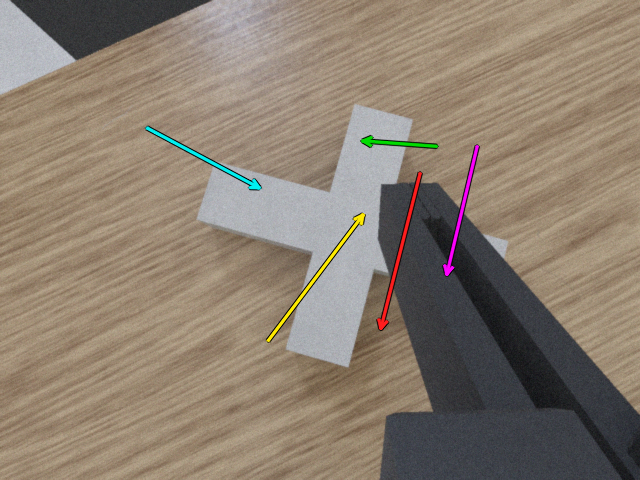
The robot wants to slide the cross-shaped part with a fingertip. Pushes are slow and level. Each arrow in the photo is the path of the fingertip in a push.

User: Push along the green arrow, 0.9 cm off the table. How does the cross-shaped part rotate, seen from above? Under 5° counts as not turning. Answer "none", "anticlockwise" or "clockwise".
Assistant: anticlockwise

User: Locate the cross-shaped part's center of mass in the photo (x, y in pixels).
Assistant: (349, 233)
